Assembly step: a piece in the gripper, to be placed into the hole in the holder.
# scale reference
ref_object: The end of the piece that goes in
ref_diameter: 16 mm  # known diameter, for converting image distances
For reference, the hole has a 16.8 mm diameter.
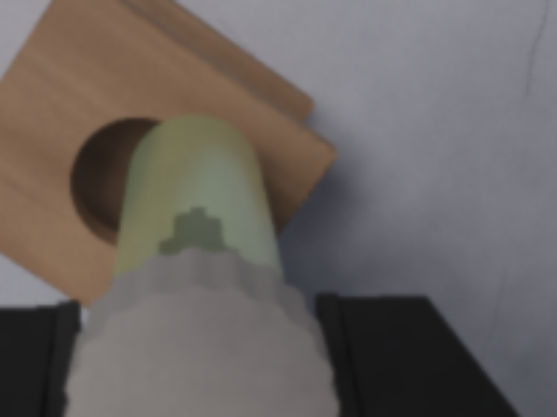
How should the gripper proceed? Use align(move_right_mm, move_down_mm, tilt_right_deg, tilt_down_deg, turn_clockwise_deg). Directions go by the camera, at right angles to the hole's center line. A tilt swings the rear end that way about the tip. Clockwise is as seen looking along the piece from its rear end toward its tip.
align(-6.8, 0.9, 0, 0, 0)
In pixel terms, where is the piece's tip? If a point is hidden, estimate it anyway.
[194, 178]
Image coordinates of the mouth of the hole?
[138, 185]
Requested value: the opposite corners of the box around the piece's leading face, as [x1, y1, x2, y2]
[135, 119, 253, 235]
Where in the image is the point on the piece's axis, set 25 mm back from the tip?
[196, 233]
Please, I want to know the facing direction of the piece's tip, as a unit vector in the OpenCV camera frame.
[-0.02, -0.36, 0.93]
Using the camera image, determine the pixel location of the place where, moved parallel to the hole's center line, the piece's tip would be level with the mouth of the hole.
[194, 178]
